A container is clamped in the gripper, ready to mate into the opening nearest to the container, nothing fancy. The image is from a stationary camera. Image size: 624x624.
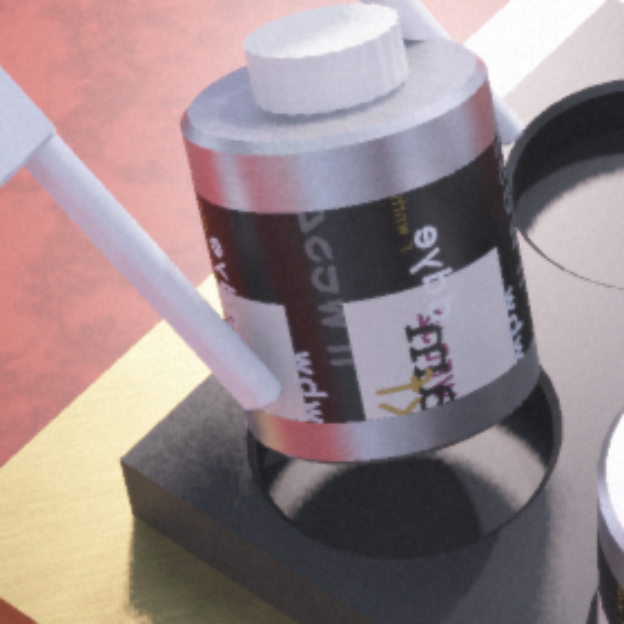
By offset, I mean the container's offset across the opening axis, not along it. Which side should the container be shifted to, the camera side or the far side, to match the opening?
The far side, 2.4 mm.
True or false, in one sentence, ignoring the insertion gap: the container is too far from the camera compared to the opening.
False, it is not too far from the camera.
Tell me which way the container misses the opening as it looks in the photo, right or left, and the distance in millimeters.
Left, 1.3 millimeters
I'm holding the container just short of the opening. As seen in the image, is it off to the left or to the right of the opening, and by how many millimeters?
To the left, 1.3 mm
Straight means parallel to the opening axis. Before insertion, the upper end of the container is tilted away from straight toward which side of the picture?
Left
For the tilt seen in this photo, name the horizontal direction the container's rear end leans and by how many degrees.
Left, 5°
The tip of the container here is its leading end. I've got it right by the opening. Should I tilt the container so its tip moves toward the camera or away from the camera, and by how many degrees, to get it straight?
Tip away from the camera, 26°
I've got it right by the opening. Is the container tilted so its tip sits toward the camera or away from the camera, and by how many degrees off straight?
Tip toward the camera, 26°
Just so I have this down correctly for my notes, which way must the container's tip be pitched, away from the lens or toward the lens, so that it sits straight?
Away
